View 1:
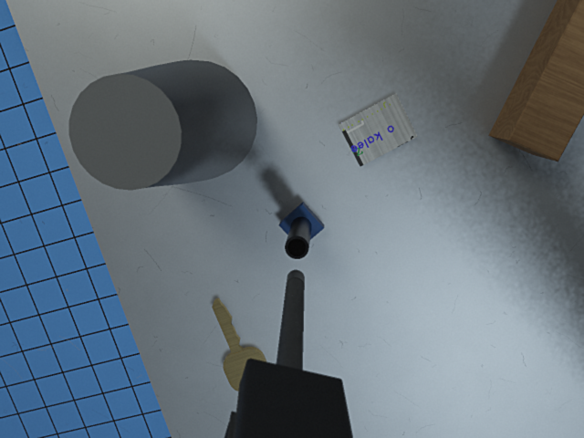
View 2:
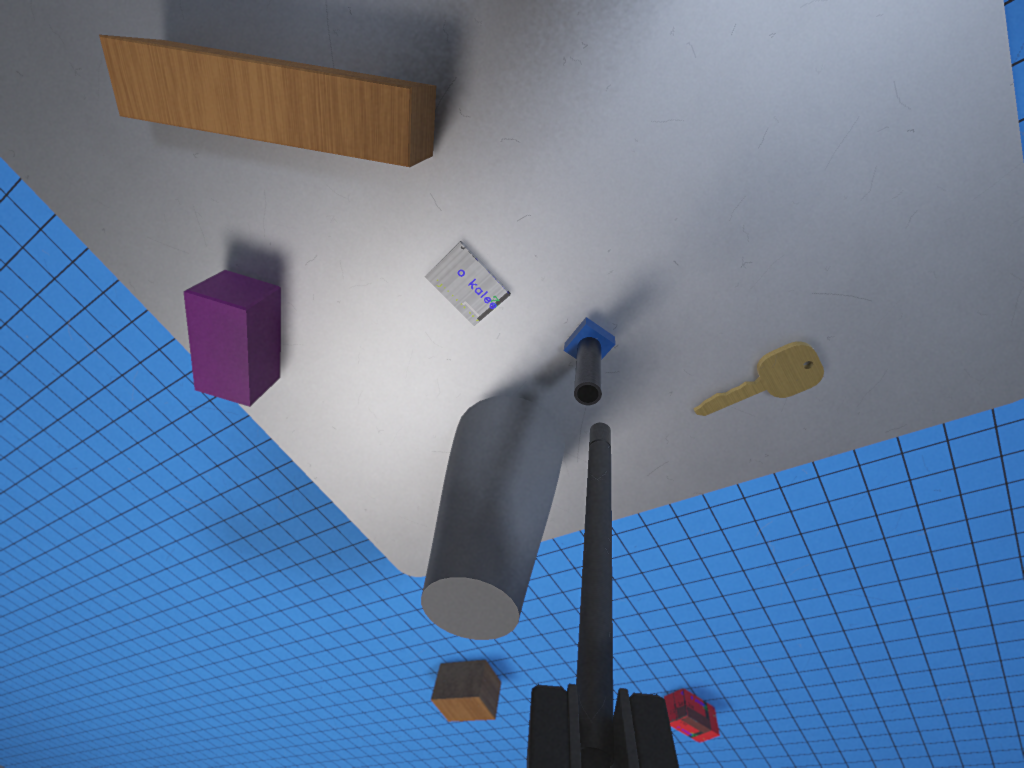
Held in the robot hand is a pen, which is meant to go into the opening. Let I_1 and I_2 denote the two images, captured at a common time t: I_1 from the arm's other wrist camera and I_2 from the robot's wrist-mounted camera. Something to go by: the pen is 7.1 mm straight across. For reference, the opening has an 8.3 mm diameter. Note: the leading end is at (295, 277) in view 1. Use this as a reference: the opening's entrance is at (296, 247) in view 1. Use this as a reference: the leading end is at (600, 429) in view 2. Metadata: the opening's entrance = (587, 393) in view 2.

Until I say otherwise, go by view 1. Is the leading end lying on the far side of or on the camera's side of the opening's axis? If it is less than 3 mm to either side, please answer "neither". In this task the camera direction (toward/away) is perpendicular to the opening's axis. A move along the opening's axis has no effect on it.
far side
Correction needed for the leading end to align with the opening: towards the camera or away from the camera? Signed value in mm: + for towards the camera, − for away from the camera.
5
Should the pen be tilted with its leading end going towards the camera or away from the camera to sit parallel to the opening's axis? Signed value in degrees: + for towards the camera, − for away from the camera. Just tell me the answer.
1.0
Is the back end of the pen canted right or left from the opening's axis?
right
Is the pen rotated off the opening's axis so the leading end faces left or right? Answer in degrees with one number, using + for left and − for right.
2.0
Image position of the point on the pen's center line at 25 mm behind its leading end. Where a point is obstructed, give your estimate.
(294, 300)
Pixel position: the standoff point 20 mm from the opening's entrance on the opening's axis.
(293, 261)
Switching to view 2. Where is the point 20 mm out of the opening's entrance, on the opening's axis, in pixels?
(586, 424)
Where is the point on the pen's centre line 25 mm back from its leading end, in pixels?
(599, 477)
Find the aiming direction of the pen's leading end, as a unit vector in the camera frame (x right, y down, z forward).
[0.17, -0.49, 0.85]
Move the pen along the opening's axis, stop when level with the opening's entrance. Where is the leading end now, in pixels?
(600, 389)
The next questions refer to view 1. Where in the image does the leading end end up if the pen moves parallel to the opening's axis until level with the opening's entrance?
(299, 258)
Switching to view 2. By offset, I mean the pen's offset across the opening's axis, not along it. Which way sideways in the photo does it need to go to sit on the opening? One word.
left
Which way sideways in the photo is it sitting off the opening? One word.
right
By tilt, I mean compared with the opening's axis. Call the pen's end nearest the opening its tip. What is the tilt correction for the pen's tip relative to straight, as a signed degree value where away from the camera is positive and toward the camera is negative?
-2.0°
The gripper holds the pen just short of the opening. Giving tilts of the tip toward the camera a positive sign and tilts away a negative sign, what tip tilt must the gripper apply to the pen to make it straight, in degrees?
+2.0°
